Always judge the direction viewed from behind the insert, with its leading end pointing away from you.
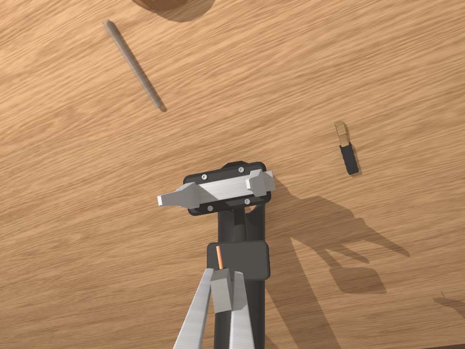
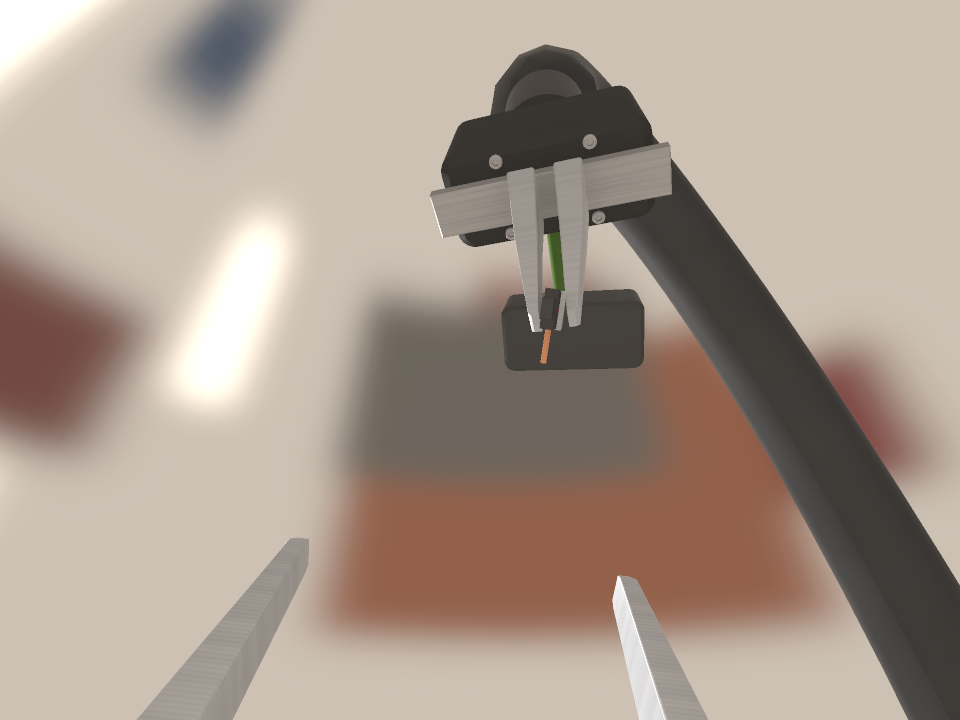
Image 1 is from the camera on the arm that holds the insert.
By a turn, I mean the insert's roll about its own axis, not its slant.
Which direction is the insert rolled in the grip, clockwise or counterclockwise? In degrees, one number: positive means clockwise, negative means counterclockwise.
-17
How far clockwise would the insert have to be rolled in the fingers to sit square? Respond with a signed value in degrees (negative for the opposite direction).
+17
